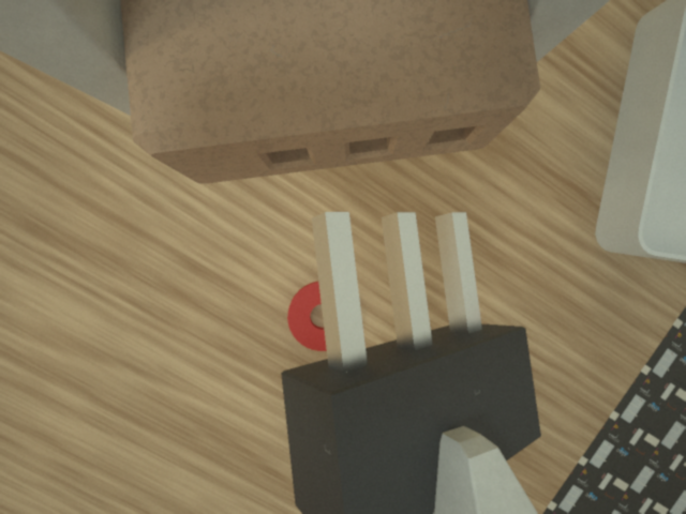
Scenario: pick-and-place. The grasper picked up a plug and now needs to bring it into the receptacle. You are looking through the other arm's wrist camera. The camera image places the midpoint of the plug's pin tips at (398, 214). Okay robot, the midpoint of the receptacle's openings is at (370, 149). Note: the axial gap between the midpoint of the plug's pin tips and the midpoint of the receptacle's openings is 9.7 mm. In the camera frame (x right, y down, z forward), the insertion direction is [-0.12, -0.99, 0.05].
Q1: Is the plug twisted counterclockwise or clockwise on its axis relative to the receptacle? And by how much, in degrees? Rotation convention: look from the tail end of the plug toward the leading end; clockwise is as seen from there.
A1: 35° clockwise

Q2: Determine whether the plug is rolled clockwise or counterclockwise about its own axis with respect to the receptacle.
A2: clockwise

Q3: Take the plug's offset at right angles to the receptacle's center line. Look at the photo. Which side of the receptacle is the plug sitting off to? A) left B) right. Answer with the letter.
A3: B

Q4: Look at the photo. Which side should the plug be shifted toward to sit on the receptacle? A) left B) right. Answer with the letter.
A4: A

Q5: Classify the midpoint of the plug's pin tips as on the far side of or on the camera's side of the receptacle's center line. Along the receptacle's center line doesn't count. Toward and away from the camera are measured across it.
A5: far side

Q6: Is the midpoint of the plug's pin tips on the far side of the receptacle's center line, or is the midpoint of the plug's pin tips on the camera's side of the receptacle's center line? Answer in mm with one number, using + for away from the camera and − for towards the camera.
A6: 3

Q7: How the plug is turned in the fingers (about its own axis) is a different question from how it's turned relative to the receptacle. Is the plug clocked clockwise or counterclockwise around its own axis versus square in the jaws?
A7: clockwise
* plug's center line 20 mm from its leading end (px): (415, 348)
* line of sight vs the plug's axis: 81°
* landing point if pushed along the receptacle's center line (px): (390, 151)
